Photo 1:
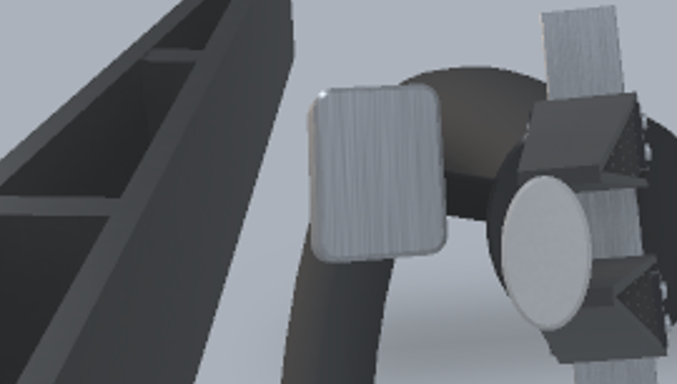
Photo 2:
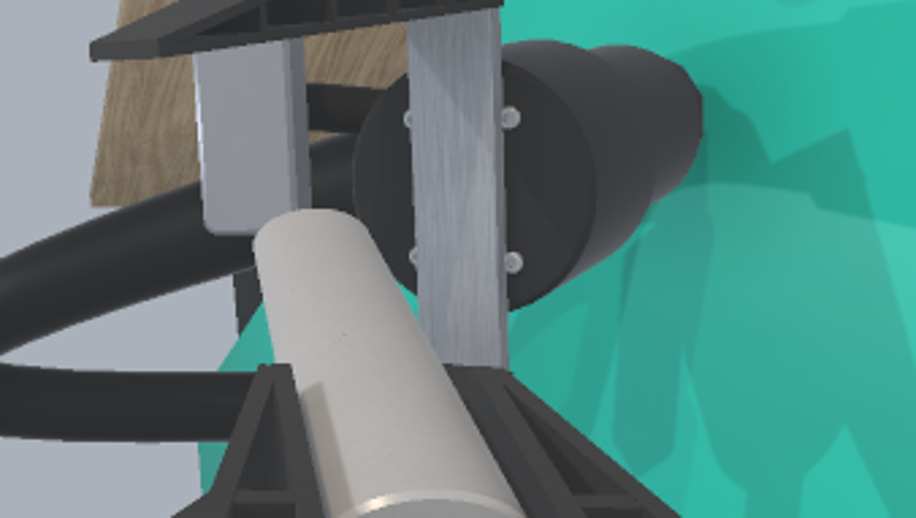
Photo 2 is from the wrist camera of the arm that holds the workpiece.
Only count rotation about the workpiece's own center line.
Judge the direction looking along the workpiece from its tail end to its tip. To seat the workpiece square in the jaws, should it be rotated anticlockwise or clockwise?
clockwise
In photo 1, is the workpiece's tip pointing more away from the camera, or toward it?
toward
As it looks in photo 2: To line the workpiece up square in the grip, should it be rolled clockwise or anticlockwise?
clockwise
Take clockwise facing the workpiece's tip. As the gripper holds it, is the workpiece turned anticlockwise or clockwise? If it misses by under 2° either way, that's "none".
clockwise
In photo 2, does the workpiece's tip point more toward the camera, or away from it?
away
